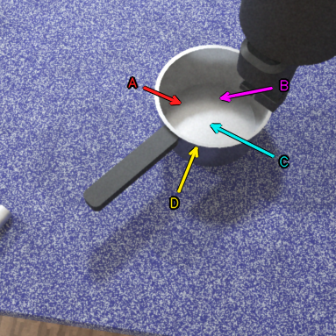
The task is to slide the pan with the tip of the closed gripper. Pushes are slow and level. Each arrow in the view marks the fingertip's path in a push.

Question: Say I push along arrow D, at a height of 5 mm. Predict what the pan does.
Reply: It slides along with almost no turn.
